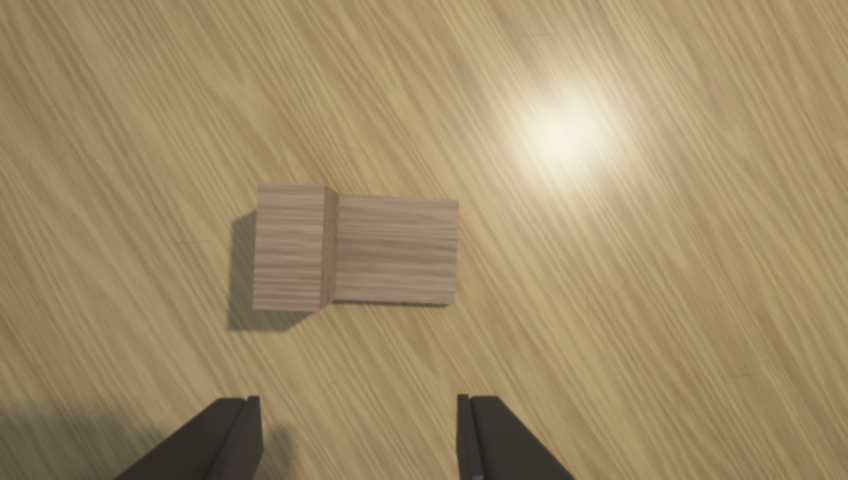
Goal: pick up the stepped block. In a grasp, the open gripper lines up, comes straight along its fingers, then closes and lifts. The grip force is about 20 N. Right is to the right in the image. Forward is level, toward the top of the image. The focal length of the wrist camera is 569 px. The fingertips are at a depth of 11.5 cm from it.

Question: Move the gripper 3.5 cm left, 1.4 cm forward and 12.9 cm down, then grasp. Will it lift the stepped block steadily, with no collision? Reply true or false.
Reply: true
